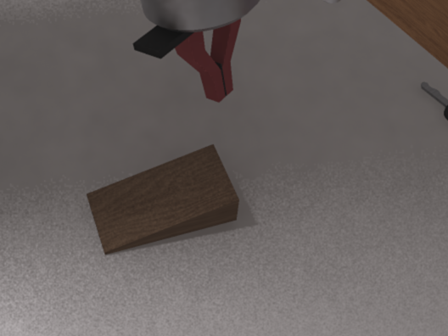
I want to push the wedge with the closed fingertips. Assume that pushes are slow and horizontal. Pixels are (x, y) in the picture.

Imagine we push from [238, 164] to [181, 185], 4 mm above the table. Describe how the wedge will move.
It slides, and turns counterclockwise by about 30° (seen from above).
